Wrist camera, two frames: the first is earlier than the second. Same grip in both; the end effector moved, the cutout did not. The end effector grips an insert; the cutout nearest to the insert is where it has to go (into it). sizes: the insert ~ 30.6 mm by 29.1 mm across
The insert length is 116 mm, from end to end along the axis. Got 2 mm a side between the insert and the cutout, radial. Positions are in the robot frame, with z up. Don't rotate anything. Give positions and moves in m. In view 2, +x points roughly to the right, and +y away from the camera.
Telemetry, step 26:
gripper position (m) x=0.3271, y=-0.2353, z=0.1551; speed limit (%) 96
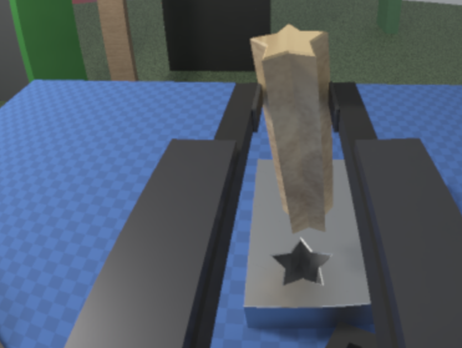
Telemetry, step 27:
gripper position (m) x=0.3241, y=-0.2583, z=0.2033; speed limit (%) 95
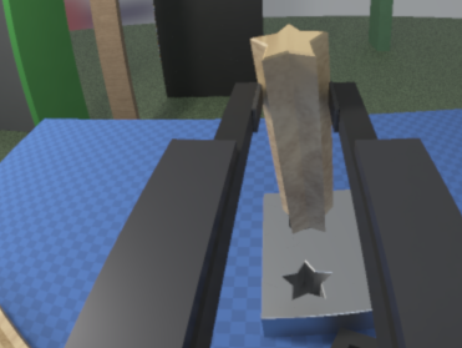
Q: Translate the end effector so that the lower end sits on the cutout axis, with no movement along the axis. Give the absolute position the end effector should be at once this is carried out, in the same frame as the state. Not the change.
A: x=0.3259, y=-0.2542, z=0.2033
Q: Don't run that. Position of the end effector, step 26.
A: x=0.3271, y=-0.2353, z=0.1551
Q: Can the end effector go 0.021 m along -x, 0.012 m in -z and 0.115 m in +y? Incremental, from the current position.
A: x=-0.0210, y=0.1150, z=-0.0120
